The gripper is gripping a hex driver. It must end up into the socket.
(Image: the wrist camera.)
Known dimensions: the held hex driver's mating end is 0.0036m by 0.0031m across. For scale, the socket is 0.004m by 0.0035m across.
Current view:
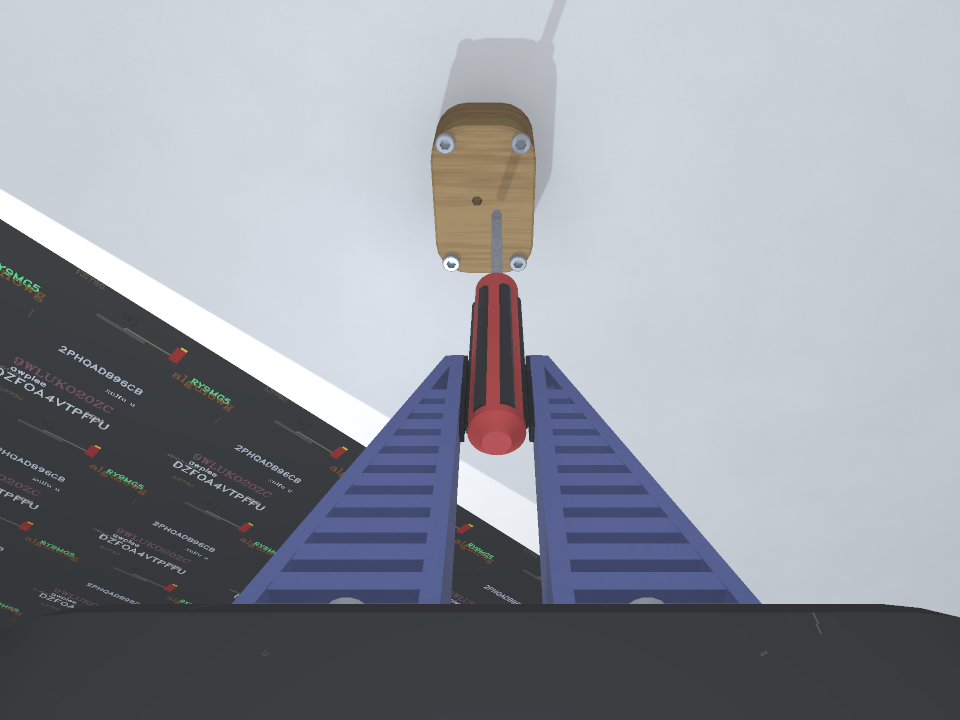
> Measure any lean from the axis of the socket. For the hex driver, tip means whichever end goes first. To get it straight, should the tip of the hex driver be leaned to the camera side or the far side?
Lean it 5° to the camera side.

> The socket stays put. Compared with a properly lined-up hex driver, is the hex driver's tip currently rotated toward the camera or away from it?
The tip is rotated 5° away from the camera.

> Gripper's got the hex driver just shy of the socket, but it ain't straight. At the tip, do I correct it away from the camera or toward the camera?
Toward

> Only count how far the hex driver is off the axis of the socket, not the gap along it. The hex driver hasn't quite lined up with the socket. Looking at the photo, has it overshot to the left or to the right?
It has overshot to the right.

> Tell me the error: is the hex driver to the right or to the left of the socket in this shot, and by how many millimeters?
To the right, 7.2 millimeters

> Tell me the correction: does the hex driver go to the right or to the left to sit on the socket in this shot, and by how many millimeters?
To the left, 7.2 millimeters

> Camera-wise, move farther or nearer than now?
Nearer
